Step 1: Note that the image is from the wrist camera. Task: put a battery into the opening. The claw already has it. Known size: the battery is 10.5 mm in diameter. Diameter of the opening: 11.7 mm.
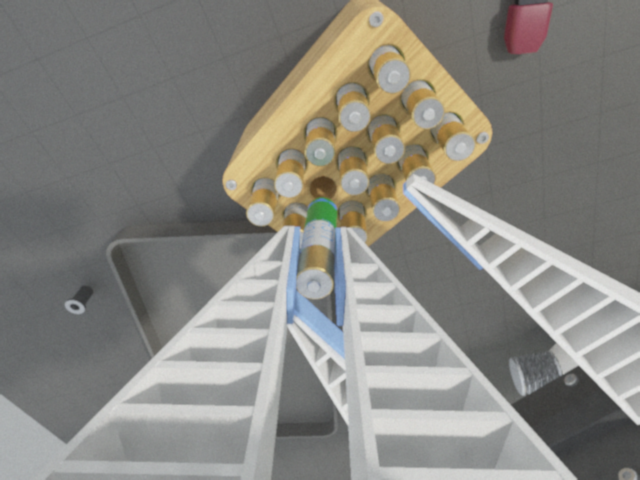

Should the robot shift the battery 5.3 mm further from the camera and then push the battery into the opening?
No. Tilt the battery's rear end 3 degrees to the right and 4 degrees further from the camera, pivoting on its leading end. Then make that move, and slide it straight in.
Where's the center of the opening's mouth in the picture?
(323, 189)
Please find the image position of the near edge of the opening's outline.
(323, 176)
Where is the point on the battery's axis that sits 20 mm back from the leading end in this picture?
(319, 238)
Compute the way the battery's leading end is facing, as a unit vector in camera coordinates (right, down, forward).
[0.06, -0.51, 0.86]
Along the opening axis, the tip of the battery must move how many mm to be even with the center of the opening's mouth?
26.0 mm
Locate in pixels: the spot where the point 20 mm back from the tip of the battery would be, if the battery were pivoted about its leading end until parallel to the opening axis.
(322, 242)
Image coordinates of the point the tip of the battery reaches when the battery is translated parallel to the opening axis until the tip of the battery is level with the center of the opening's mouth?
(322, 178)
